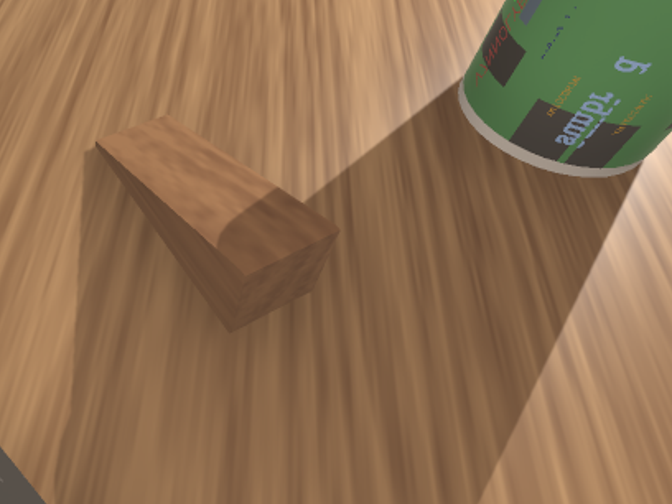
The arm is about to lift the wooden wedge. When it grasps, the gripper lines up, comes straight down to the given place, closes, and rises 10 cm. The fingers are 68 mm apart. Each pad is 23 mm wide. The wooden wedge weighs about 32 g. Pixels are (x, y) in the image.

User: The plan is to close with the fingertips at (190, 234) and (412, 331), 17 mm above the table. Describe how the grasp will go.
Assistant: A finger hits the wooden wedge on the way in.
